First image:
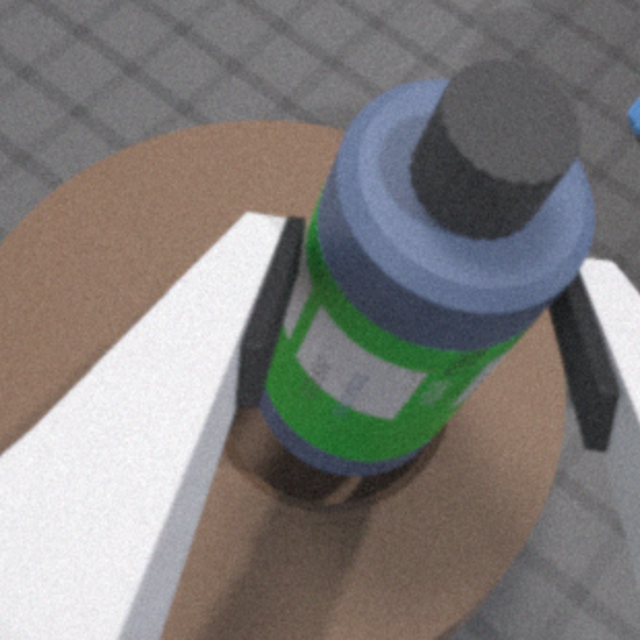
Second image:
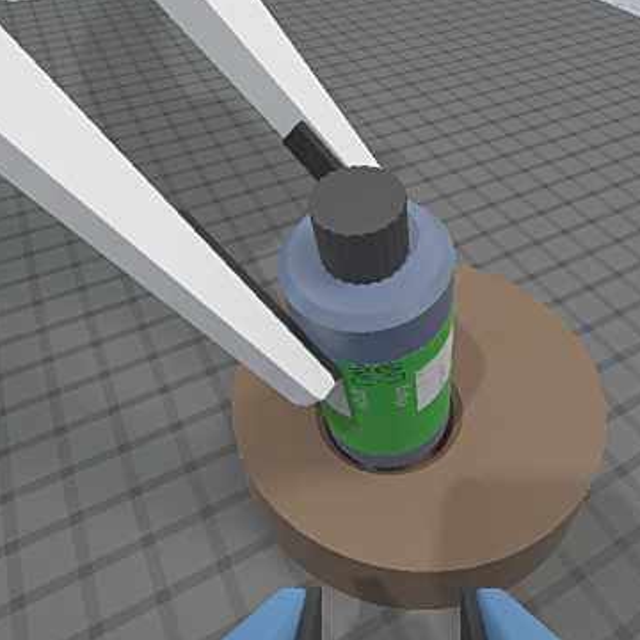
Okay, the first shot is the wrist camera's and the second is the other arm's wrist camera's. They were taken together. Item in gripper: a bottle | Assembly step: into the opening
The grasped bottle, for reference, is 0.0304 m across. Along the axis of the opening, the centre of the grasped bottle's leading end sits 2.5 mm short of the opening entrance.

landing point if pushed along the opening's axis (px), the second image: (388, 415)
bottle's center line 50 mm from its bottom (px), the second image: (370, 291)
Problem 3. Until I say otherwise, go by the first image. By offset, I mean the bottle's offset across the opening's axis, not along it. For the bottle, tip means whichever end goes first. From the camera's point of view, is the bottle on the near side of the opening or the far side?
The far side.
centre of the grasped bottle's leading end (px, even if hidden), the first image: (348, 385)
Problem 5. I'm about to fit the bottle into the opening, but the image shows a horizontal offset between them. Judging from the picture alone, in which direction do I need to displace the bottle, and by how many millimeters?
Left, 2.5 mm.
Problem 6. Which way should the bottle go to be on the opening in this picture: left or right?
left
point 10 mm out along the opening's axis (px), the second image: (390, 382)
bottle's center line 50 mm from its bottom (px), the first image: (442, 233)
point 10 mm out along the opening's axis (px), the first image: (333, 370)
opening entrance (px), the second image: (389, 406)
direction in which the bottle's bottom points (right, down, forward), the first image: [-0.28, 0.46, 0.84]
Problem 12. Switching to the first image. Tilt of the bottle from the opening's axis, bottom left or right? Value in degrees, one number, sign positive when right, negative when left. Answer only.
-10
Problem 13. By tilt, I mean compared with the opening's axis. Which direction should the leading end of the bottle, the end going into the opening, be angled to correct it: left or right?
right
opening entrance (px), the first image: (331, 395)
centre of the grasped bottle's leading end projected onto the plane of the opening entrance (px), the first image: (347, 391)
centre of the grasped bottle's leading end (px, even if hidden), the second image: (388, 409)
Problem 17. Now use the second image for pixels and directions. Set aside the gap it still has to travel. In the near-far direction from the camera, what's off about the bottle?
It's too near the camera.
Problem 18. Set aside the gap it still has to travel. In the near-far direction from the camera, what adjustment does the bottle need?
Move it farther from the camera.
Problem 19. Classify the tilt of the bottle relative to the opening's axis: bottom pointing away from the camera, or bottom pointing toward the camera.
away
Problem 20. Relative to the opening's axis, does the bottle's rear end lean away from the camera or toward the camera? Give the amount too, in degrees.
toward, 9°
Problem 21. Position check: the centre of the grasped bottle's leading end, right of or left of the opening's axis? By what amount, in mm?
left, 0.2 mm
